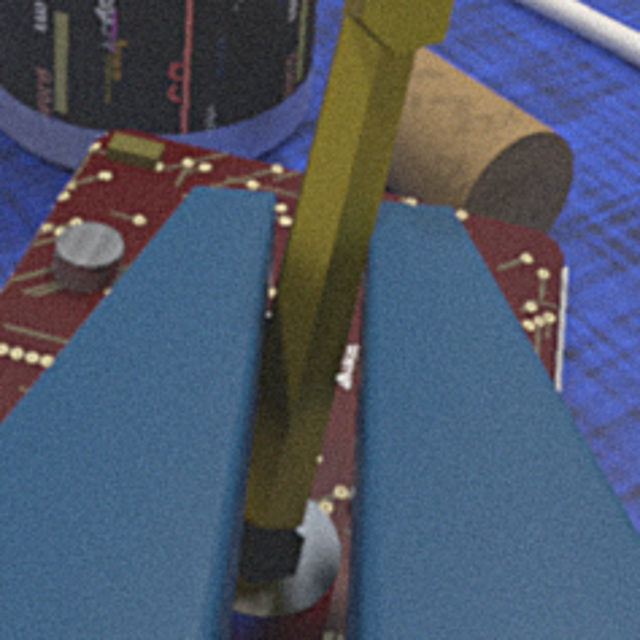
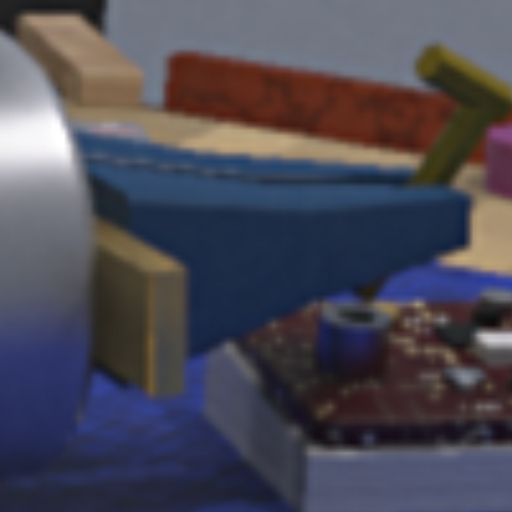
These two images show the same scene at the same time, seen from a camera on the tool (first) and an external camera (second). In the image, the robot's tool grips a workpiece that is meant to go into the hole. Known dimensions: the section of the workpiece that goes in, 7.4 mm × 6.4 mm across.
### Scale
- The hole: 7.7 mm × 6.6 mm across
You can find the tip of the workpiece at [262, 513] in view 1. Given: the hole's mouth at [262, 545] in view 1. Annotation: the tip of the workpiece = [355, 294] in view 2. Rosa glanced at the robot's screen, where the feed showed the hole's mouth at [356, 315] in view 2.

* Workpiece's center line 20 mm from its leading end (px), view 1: [322, 267]
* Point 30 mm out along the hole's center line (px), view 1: [319, 250]
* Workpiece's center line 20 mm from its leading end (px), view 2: [418, 201]
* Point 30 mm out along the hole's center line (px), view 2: [375, 154]
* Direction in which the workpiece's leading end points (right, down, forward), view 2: [-0.56, 0.83, 0.03]
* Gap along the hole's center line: 3.8 mm
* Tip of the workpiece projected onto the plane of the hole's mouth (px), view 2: [353, 314]
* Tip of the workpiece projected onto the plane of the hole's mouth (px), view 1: [255, 548]
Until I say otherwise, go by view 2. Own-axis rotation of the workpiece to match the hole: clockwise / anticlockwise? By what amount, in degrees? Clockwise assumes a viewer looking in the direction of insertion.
Clockwise, 9.6 deg
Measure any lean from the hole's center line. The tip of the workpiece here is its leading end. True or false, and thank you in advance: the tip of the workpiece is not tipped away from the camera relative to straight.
True
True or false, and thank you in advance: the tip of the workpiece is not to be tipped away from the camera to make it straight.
False
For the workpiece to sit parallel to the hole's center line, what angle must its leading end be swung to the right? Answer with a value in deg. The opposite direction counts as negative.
26.7
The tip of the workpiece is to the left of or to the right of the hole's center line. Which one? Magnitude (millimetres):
Left, 0.5 mm
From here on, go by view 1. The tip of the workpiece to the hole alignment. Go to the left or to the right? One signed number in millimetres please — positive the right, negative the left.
0.5
